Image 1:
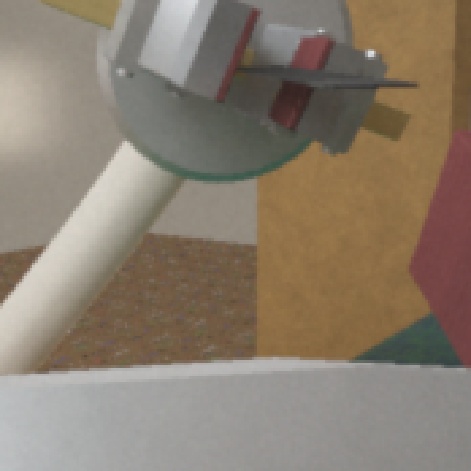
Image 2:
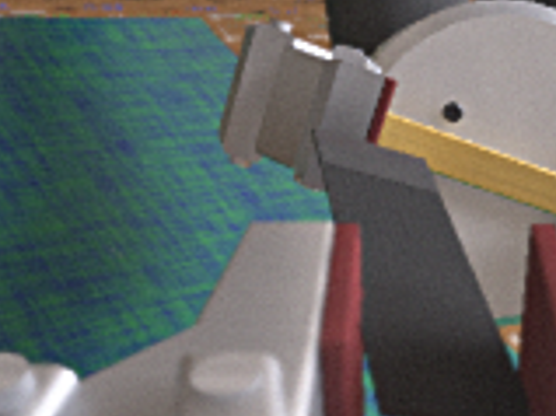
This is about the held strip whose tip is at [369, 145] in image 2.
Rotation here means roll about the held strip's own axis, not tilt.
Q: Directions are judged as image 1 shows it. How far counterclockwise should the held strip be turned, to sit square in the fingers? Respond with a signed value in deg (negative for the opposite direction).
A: -21
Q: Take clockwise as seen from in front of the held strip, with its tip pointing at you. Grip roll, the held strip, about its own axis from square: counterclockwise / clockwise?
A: counterclockwise
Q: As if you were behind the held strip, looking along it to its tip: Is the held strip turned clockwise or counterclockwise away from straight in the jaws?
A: clockwise
